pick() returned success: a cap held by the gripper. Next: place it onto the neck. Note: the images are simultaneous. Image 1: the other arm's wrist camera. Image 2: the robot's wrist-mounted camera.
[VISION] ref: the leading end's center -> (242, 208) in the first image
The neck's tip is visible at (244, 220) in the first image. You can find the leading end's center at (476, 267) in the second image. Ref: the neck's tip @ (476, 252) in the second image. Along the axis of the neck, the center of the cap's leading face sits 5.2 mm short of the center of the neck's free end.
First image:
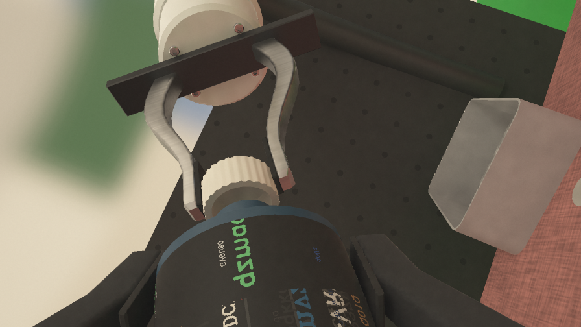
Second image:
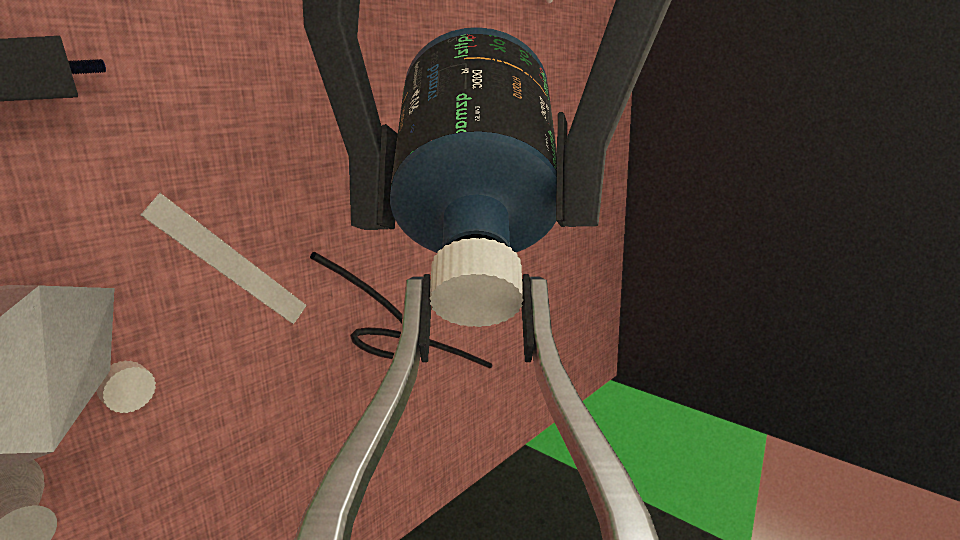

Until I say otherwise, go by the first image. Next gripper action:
It's lined up and straight, so slide it straight on.
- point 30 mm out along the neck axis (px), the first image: (233, 157)
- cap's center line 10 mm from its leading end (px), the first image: (238, 186)
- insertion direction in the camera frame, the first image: [0.23, 0.66, -0.72]
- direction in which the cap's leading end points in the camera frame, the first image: [0.23, 0.66, -0.72]
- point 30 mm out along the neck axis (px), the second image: (476, 346)
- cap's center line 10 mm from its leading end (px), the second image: (476, 297)
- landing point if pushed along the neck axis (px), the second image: (476, 252)
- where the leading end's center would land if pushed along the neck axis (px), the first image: (244, 220)
